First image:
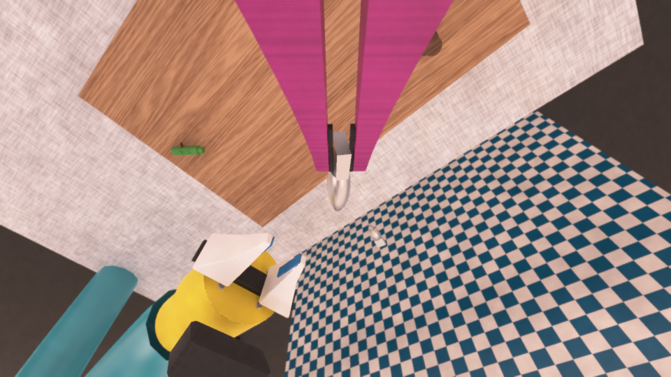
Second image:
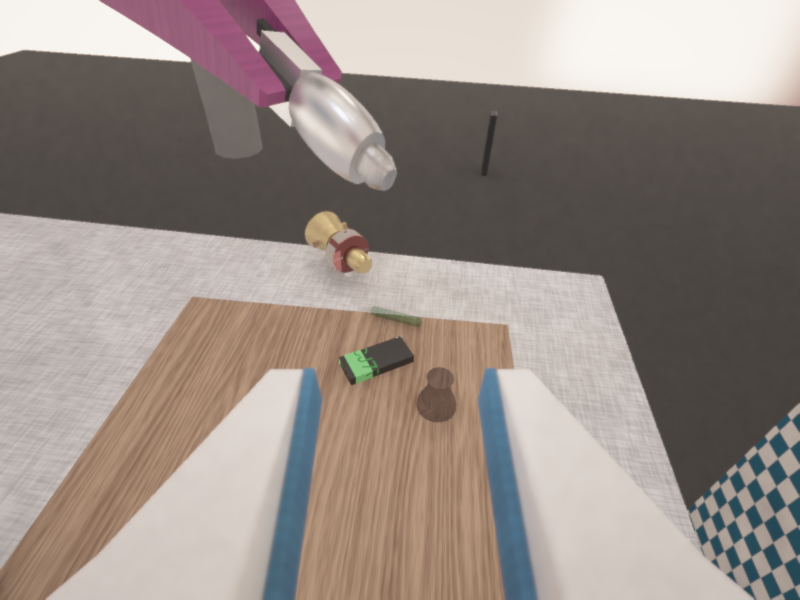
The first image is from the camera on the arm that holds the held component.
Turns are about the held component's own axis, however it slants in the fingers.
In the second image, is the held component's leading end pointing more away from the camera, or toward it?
toward
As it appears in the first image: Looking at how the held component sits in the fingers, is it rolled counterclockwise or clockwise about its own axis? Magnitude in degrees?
counterclockwise, 10°
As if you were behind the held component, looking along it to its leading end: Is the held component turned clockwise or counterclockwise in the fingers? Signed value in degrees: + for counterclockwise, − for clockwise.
10
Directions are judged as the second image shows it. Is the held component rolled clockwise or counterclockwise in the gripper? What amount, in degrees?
clockwise, 10°
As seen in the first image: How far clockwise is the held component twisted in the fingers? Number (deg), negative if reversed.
-10
